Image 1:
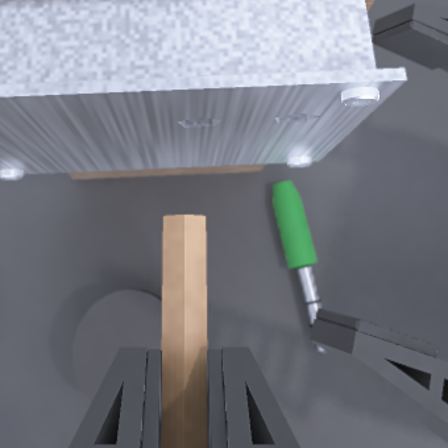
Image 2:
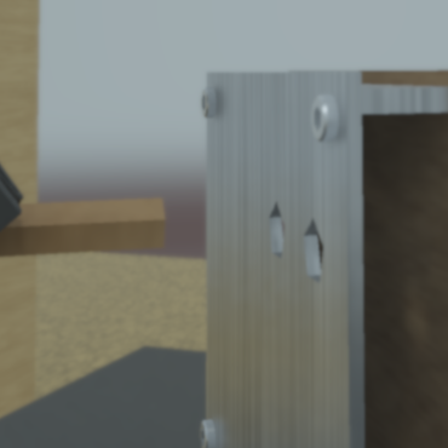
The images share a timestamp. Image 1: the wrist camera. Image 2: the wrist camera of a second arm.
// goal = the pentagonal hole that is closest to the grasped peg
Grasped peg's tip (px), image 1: (184, 216)
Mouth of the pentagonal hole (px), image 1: (199, 122)
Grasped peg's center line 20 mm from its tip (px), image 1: (184, 357)
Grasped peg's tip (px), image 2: (162, 224)
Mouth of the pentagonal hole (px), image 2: (276, 231)
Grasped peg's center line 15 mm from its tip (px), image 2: (48, 229)
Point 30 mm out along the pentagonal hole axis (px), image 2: (52, 245)
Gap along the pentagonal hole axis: 15.4 mm
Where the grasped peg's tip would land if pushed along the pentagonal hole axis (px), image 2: (270, 217)
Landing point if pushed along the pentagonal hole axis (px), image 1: (180, 121)
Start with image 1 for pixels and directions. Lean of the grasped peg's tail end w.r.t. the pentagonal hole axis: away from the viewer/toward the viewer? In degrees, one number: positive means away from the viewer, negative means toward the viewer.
0
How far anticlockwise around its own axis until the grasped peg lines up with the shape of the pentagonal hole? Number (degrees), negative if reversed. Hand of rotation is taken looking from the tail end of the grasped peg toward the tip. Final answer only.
0
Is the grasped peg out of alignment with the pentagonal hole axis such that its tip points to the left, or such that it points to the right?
Right
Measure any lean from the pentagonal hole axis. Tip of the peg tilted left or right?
Right
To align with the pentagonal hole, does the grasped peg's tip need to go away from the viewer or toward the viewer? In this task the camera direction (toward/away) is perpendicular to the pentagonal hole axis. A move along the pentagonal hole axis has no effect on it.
Away
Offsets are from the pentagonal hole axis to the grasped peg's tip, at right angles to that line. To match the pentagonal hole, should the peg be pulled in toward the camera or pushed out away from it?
Pushed out
